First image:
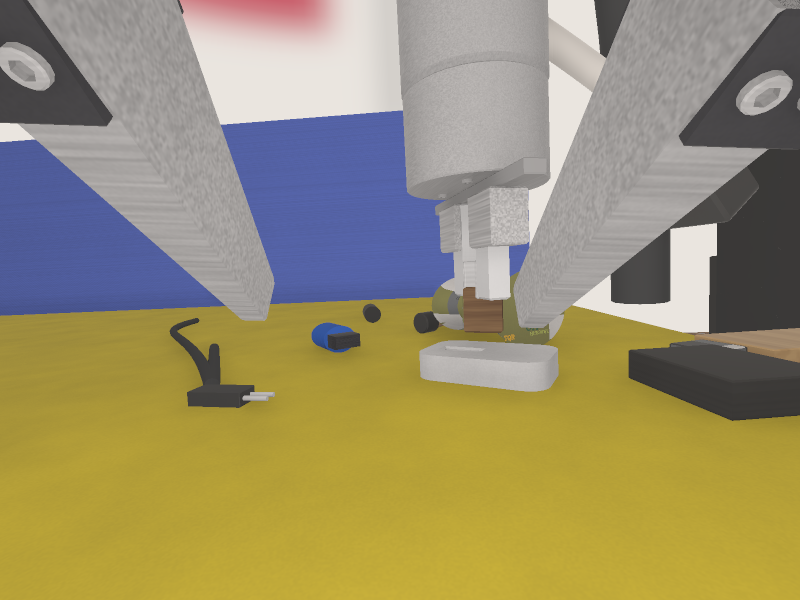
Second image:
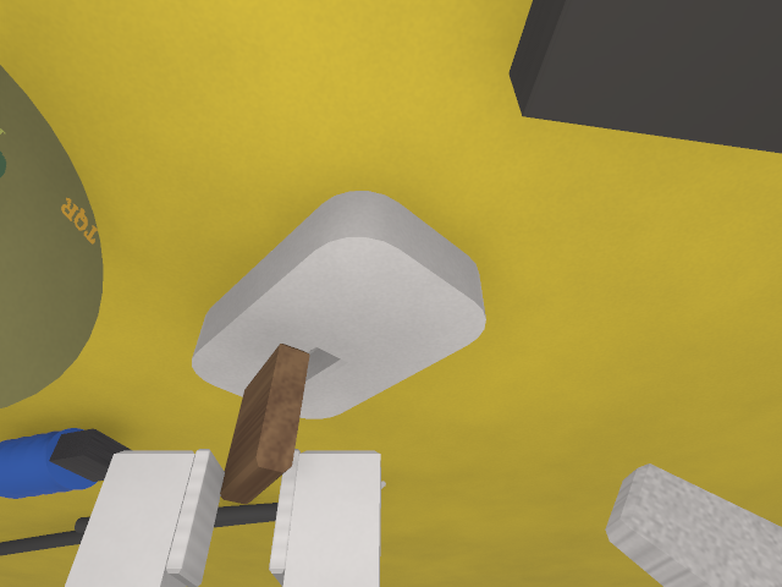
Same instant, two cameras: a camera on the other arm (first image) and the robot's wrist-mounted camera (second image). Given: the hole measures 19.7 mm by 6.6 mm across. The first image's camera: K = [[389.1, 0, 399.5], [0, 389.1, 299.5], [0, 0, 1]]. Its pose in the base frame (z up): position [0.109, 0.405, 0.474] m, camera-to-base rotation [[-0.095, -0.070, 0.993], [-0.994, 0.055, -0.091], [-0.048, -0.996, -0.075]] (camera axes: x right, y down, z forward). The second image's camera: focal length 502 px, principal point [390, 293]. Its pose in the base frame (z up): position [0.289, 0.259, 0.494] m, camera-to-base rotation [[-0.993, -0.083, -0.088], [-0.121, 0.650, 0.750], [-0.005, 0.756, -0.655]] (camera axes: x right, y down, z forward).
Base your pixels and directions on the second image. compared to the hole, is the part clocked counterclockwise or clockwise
counterclockwise
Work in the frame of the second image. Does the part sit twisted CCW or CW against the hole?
It sits twisted 12° CCW.
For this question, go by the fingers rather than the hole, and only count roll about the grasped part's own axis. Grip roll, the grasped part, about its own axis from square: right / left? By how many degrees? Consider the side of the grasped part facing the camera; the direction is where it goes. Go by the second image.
right, 32°
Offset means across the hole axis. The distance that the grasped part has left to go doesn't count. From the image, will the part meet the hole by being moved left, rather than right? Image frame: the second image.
No
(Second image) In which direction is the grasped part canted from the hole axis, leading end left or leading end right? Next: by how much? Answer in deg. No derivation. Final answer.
right, 1°
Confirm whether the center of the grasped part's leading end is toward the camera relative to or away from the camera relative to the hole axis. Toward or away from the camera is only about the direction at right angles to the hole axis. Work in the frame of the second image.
toward
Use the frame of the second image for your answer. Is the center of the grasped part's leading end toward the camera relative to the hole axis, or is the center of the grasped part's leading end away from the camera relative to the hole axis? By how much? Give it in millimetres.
toward, 12 mm
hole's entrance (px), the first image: [461, 348]
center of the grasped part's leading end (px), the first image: [483, 332]
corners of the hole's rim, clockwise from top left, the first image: [440, 348], [446, 346], [482, 348], [478, 351]
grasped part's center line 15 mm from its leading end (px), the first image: [483, 302]
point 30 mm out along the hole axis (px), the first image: [459, 288]
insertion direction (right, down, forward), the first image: [0.05, 1.00, 0.07]
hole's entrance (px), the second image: [302, 374]
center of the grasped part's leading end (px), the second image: [276, 368]
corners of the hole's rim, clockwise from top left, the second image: [265, 385], [317, 350], [341, 362], [289, 395]
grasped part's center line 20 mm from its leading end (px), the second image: [255, 468]
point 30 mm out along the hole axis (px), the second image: [282, 513]
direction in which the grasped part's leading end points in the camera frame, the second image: [0.02, -0.74, 0.67]
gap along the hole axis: 7 mm
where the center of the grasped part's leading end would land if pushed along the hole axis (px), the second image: [281, 340]
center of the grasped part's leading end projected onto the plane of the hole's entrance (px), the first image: [484, 345]
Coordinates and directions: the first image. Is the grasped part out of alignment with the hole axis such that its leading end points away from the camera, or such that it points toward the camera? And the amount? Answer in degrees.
toward, 1°
